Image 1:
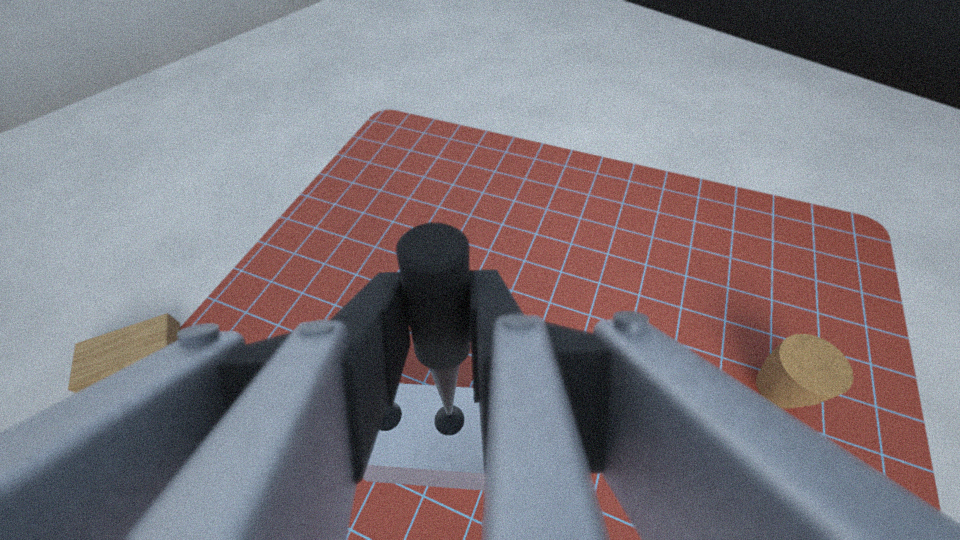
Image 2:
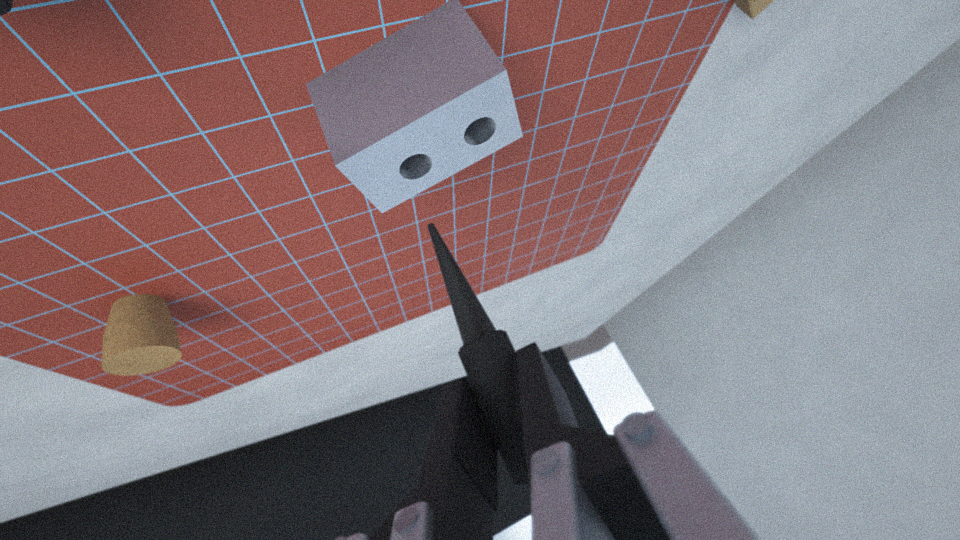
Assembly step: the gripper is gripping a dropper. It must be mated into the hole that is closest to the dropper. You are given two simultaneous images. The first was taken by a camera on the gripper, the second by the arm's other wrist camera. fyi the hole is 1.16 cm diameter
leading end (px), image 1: (449, 412)
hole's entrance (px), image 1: (449, 419)
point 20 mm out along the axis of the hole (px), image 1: (444, 402)
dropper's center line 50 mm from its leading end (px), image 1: (439, 317)
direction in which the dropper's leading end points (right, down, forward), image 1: [-0.01, 0.69, 0.72]
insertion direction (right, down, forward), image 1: [0.03, 0.58, 0.81]
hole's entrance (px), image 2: (415, 167)
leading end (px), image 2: (430, 224)
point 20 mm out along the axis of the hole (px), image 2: (437, 212)
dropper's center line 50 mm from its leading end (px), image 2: (500, 383)
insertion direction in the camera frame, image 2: [-0.40, -0.82, 0.42]
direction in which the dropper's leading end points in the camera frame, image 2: [-0.40, -0.87, 0.28]
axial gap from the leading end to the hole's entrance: 26.1 mm
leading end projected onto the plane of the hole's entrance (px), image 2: (402, 162)
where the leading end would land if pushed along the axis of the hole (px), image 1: (455, 433)
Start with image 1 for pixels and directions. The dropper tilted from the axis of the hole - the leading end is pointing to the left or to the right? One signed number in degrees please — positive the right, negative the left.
-5.1
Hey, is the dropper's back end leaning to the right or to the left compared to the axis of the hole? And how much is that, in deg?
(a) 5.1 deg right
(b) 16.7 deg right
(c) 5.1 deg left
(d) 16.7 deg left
a
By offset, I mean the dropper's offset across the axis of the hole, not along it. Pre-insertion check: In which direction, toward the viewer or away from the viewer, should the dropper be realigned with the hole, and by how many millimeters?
Away from the viewer, 5.6 mm
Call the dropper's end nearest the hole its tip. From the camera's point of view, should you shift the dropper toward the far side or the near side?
The far side
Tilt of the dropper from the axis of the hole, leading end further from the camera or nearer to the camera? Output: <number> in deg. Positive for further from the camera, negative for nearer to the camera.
-7.0
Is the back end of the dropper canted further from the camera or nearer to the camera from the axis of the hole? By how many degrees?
further, 7.0 deg
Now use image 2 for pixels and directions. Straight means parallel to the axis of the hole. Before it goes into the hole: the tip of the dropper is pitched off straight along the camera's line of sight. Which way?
Toward the lens
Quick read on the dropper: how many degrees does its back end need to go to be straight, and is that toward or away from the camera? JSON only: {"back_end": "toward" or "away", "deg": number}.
{"back_end": "toward", "deg": 8.6}
